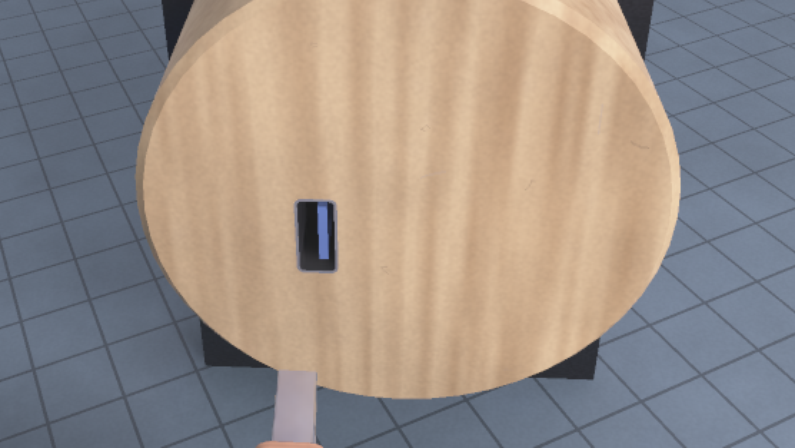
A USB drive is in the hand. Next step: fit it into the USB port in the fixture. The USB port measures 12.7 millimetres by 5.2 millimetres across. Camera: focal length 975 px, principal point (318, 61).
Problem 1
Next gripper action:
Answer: Roll the USB drive 3° counterclockwise, as seen from its back end. Then slide it straight in.
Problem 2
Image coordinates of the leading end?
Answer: (297, 406)
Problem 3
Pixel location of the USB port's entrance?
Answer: (316, 236)
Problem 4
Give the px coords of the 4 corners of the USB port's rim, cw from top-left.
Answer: (296, 201), (333, 202), (335, 271), (300, 269)
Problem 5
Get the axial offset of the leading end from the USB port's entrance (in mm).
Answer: 30.3 mm
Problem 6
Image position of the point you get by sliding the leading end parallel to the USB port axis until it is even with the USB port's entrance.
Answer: (316, 236)
